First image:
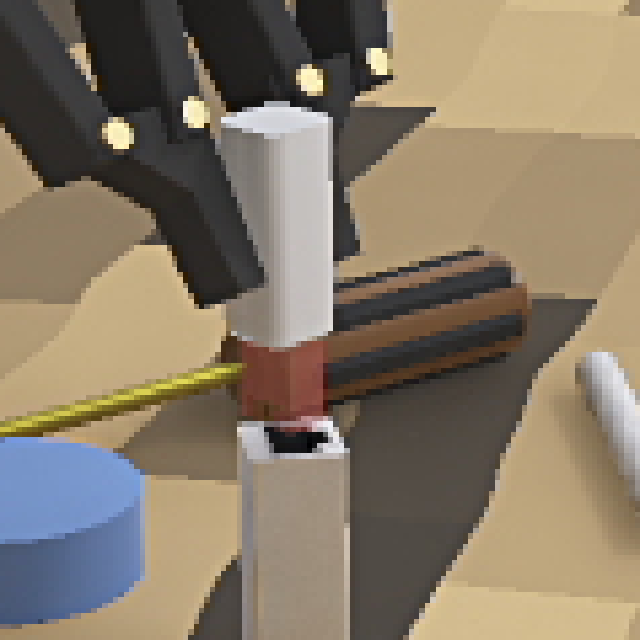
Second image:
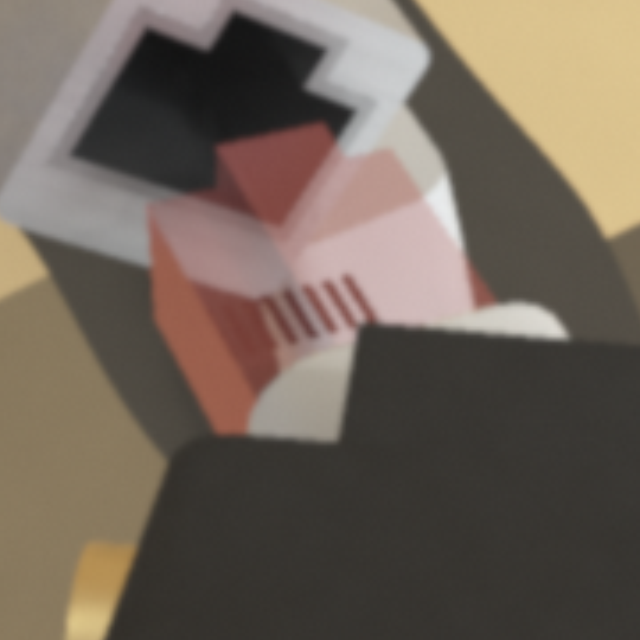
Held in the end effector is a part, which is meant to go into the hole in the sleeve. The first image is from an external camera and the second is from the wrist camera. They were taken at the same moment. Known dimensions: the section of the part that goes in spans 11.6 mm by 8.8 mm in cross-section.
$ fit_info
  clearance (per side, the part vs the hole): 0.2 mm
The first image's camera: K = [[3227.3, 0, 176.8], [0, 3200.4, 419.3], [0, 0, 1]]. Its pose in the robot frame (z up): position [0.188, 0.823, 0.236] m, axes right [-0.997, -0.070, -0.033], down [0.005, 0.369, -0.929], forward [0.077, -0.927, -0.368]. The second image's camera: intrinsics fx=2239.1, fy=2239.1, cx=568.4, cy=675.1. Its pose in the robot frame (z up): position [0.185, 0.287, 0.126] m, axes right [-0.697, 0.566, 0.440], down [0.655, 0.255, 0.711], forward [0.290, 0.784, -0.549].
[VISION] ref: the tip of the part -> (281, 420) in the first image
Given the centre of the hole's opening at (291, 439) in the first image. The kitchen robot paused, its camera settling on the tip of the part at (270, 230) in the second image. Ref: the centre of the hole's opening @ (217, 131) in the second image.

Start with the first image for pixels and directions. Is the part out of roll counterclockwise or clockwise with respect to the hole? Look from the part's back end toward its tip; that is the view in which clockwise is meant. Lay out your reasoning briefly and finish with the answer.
Across its tip, its midline runs from (261, 428) to (302, 413)
Matched to the hole, that would run from (254, 422) to (309, 418)
So it's rolled about 34° counterclockwise
So: Counterclockwise

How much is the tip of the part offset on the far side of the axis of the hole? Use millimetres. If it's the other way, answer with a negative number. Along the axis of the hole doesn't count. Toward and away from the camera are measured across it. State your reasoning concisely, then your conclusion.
The first image: tip at (281, 420), hole at (291, 439)
The second image: tip at (270, 230), hole at (217, 131)
Let g be the gap along the axis, d the offset away from the first image's camera, and s the offset to the right in the first image
s ≈ -1.4 mm
In the first image it looks 3.0 mm out along the axis: 0.93 g + 0.37 d = 3.0
In the second image it looks 4.9 mm out along the axis: 0.65 g - 0.7 d - 0.3 s = 4.9
Solving: g = 4.2 mm, d = -2.5 mm
So: -2.5

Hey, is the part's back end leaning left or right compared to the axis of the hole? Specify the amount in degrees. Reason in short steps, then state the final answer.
Tip at (281, 420)
30 mm back along its center line: (277, 239)
If it were straight, that would be at (277, 239)
The difference has a component of 0.0 px left
At about 6.54 px/mm, that's 0.0 / 6.54 = 0.0 mm
Its back end leans asin(0.0 / 30) = 0° that way
So: 0°

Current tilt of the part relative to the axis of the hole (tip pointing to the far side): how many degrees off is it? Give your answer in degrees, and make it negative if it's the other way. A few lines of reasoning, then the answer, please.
If it were straight, the part would be seen about 68° from end-on
It's seen about 68° from end-on
Its back end leans 68 - 68 = 0°
So: 0

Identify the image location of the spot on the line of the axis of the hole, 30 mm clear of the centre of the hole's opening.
(287, 260)

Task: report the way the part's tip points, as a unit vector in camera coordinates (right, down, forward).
[0.03, 0.93, 0.37]

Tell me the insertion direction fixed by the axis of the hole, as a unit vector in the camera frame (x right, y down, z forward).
[0.03, 0.93, 0.37]

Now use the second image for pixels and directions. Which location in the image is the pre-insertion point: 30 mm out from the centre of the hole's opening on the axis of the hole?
(494, 584)

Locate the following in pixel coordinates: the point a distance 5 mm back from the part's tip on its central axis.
(311, 298)

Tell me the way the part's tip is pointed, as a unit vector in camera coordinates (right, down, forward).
[-0.44, -0.71, 0.55]

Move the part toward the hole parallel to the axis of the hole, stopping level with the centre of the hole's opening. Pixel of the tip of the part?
(237, 176)

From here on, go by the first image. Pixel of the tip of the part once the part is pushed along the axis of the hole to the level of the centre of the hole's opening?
(282, 445)
